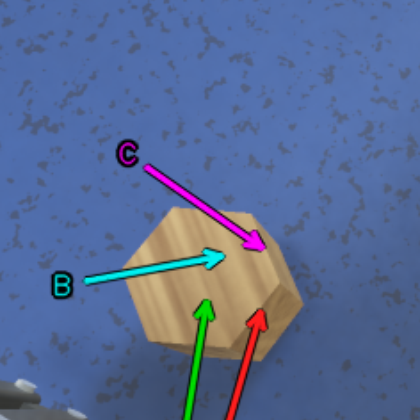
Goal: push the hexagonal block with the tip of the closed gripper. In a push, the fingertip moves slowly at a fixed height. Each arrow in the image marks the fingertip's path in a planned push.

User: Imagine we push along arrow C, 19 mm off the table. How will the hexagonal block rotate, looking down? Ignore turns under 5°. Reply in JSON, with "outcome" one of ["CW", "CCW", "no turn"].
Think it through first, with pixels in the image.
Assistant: The push goes from (147, 167) to (261, 247).
In the image, it goes mostly right.
The center of mass is at (219, 288).
The push's line passes above the center of mass.
Pushing right, above the center of mass, turns it clockwise.
Answer: {"outcome": "CW"}
